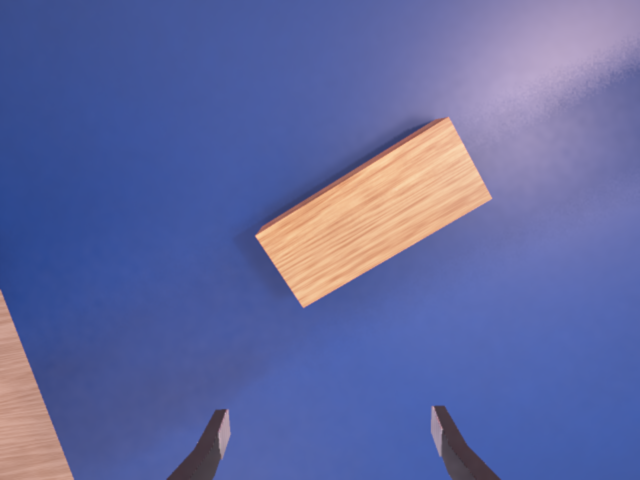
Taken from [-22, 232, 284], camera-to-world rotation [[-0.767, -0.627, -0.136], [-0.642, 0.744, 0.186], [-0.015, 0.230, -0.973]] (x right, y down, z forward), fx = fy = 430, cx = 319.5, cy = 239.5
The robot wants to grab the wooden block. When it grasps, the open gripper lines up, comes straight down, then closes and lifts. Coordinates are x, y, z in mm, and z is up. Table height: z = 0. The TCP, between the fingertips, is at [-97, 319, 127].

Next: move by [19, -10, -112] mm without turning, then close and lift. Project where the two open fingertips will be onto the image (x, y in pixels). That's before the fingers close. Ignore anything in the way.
[252, 286] and [379, 283]

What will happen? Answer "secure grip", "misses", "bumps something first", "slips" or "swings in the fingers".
slips
